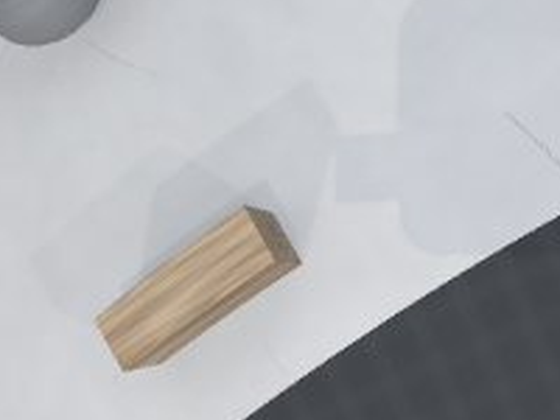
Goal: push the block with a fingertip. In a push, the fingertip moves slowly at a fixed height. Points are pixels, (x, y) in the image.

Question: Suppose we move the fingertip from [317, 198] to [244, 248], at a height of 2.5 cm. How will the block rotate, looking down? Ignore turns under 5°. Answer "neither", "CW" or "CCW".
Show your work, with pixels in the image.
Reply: In the image, it goes mostly left.
The center of mass is at [197, 289]. Projected to the push's height, it's at [187, 289].
The push's line passes through the center of mass.
Pushing left, through the center of mass, slides it with almost no turn.
Answer: neither
